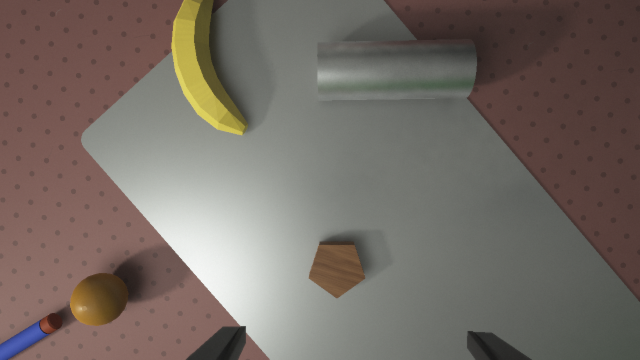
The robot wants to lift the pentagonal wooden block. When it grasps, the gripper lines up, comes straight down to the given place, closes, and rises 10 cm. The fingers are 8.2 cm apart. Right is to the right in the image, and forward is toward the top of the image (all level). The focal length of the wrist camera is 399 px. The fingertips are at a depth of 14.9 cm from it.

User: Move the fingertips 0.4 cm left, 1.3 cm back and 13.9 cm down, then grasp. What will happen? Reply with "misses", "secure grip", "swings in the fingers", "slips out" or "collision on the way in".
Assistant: misses
